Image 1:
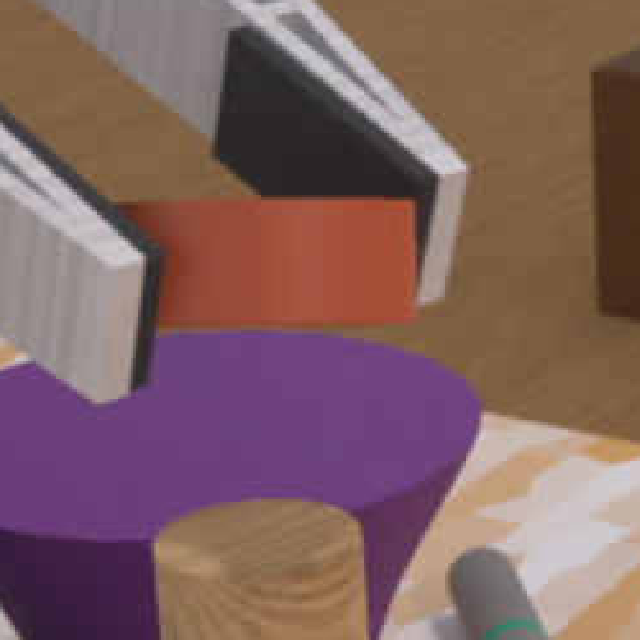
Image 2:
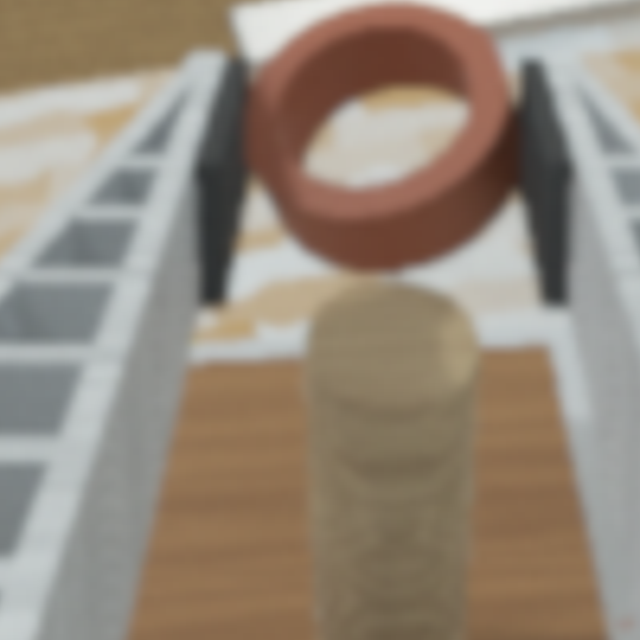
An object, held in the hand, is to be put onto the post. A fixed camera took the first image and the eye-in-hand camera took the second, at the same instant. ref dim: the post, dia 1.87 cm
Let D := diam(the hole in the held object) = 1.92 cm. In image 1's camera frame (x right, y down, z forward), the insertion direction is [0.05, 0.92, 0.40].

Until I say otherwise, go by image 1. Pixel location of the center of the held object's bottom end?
(263, 325)
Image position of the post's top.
(257, 538)
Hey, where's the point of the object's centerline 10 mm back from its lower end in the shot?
(261, 208)
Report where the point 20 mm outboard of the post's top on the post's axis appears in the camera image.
(240, 326)
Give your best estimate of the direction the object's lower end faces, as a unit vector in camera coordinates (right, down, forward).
[0.01, 1.00, 0.09]
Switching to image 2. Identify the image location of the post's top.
(391, 341)
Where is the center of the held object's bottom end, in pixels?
(396, 164)
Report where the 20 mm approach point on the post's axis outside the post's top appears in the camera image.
(392, 201)
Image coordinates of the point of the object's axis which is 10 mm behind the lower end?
(373, 104)
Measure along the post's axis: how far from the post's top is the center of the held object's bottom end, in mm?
21 mm
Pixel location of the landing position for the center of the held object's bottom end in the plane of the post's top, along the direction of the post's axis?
(395, 313)
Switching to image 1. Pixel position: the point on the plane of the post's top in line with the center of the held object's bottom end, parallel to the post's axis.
(280, 551)
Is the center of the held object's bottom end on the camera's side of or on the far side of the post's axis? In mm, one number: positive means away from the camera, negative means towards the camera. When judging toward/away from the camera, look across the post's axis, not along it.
-4
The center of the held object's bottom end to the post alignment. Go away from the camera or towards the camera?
away
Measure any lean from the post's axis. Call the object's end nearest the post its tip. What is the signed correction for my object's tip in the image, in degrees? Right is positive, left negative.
3°
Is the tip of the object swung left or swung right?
It's swung left.
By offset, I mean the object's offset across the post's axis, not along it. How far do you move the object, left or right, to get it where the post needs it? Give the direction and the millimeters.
2 mm left
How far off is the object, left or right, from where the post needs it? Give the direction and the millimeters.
2 mm right
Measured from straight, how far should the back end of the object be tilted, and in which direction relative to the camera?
18°, toward the camera
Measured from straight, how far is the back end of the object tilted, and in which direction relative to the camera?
18°, away from the camera
